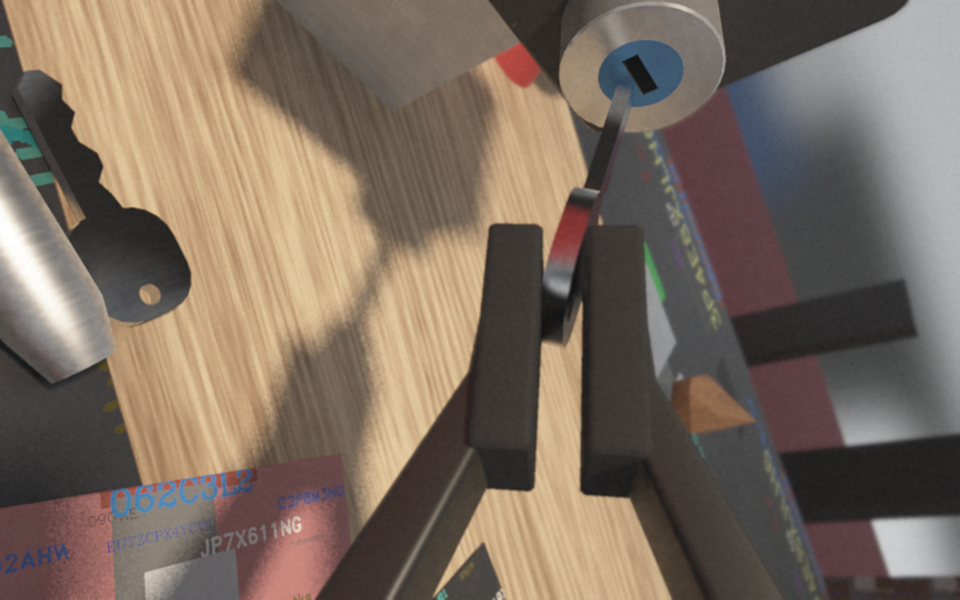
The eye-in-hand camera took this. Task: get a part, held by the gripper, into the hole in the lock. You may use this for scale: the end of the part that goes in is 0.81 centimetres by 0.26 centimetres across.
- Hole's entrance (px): (640, 75)
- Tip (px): (626, 92)
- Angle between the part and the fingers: 13.5°
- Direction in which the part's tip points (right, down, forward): [0.32, -0.83, 0.46]
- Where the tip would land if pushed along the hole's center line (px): (626, 86)
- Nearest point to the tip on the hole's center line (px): (640, 80)

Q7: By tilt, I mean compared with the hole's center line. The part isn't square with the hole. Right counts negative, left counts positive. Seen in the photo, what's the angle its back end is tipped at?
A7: 13.4°

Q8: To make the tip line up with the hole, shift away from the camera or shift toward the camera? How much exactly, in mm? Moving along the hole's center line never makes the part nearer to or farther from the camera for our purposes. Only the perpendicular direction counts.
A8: Toward, 2.1 mm

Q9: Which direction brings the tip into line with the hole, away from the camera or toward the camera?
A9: Toward

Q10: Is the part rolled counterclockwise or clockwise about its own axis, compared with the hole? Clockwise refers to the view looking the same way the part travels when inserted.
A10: Clockwise

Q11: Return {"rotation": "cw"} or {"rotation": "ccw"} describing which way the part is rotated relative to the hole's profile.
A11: {"rotation": "cw"}
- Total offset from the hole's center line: 3.2 mm
